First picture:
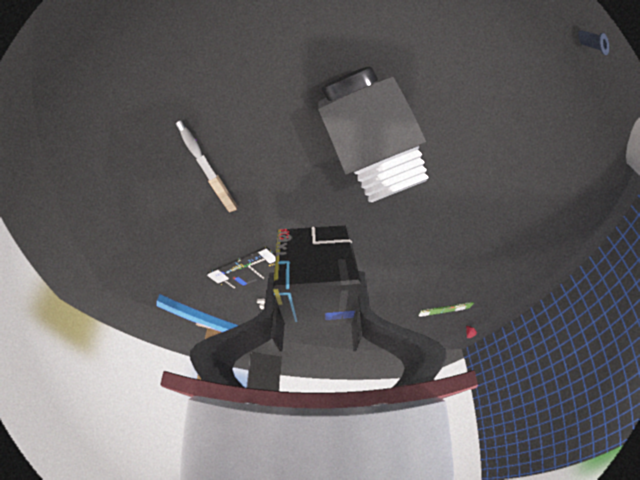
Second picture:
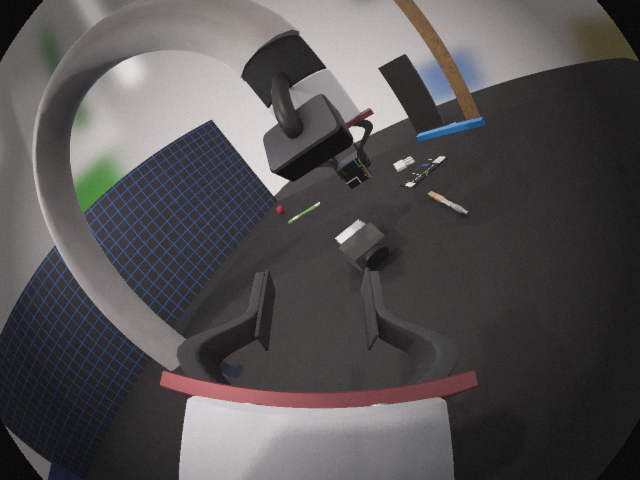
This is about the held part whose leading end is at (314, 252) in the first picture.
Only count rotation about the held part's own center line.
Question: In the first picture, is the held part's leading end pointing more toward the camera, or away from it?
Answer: Toward

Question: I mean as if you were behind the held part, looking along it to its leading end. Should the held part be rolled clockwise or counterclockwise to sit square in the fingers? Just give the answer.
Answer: Counterclockwise
